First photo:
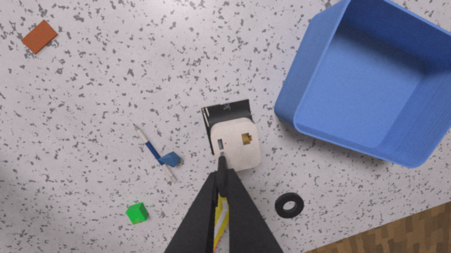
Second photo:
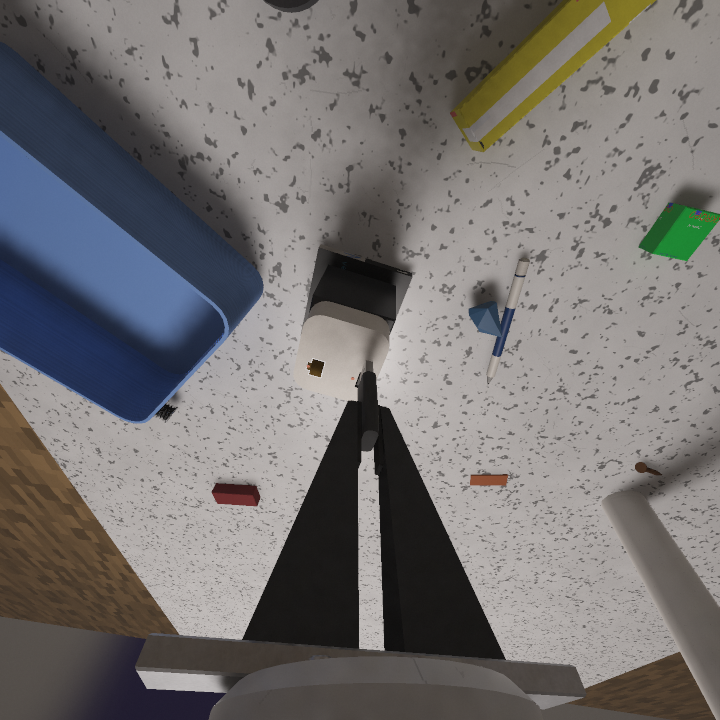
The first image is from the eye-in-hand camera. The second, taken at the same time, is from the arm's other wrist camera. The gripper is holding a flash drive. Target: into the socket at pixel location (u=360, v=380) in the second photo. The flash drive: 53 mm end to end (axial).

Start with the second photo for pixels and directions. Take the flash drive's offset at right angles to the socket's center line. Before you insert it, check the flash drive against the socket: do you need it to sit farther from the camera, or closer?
Farther
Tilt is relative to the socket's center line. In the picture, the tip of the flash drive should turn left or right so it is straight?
right
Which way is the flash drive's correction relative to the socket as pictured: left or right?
Left
